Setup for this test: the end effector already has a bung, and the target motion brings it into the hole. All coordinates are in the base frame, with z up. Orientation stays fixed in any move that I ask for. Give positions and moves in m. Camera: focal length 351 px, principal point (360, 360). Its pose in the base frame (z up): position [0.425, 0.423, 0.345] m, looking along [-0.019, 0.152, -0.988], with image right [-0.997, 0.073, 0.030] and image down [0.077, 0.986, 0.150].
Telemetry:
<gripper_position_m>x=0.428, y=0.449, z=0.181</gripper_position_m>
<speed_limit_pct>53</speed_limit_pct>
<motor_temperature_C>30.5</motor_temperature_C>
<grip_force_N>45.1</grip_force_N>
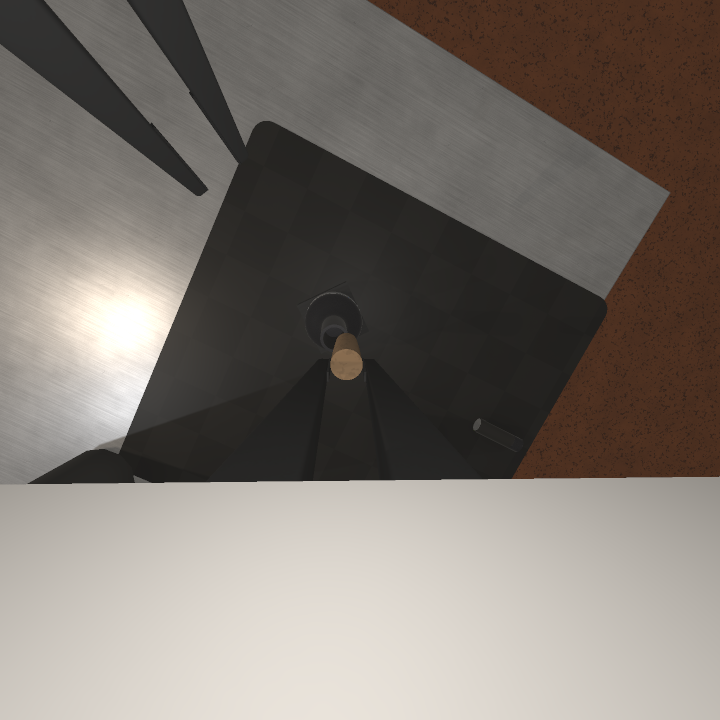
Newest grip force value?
45.1 N
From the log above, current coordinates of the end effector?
x=0.428, y=0.449, z=0.181
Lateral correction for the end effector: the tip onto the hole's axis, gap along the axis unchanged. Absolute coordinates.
x=0.435, y=0.450, z=0.181
